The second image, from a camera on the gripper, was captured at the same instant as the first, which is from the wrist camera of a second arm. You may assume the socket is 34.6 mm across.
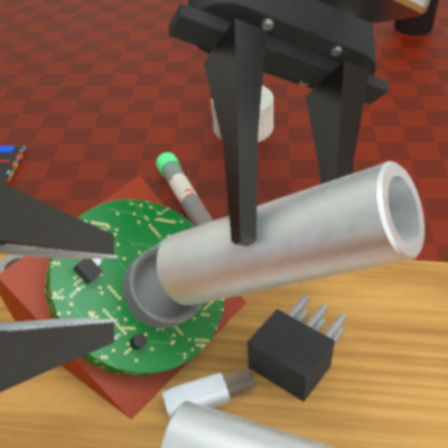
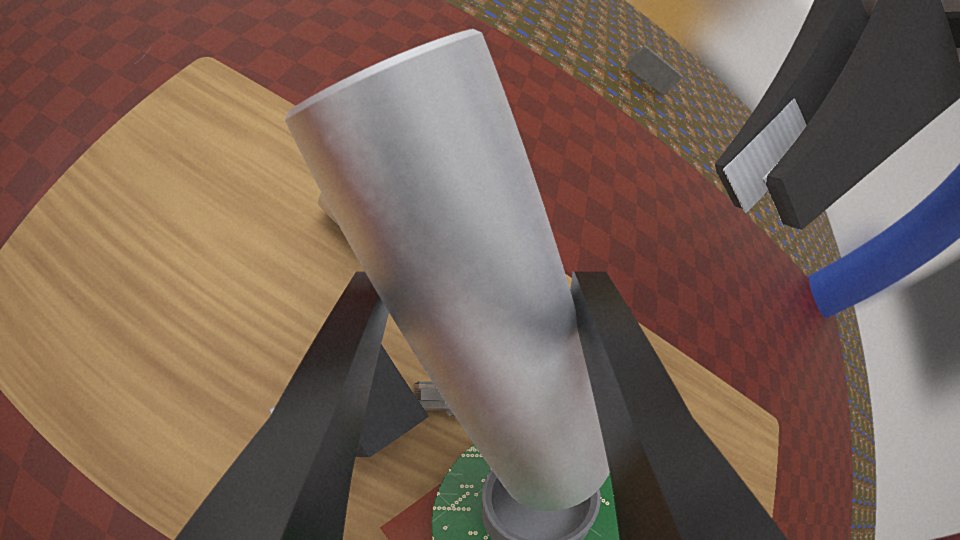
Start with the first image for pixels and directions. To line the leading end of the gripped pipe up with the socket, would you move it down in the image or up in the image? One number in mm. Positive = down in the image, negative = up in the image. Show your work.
Tip at (185, 269), socket at (169, 283)
Gap along the axis ≈ 24.5 mm
Pushed straight in, it lands at (167, 282)
Its miss has a component of 0.6 px up in the image
Scale that way ≈ 1.88 px/mm
Offset = 0.6 / 1.88 = 0.3 mm
Final answer: 0.3

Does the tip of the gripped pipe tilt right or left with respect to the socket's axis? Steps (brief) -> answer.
Tip at (185, 269)
50 mm back along its center line: (267, 247)
If it were straight, that would be at (232, 234)
The difference has a component of 39.2 px right
At about 2.23 px/mm, that's 39.2 / 2.23 = 17.6 mm
Its tail end leans asin(17.6 / 50) = 21° that way, so its tip points left
Final answer: Left

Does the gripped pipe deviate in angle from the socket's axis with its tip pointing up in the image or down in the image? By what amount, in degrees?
Up, 1°

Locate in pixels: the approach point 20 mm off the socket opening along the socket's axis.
(184, 273)

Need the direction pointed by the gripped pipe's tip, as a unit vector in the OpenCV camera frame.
[-0.76, 0.15, 0.64]

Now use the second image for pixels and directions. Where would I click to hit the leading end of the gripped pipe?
(555, 459)

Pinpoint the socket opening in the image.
(542, 493)

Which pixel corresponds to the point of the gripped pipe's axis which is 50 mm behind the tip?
(502, 344)

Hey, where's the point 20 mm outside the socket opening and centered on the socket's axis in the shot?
(549, 465)

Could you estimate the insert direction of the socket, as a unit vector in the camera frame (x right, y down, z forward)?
[0.00, 0.84, 0.54]

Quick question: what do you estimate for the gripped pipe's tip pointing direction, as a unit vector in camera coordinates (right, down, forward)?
[0.35, 0.81, 0.48]

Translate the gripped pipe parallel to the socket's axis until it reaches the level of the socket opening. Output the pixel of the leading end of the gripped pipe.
(545, 494)

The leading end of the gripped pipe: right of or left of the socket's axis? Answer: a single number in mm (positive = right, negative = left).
1.3

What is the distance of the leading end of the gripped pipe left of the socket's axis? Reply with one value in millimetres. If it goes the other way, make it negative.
-1.3
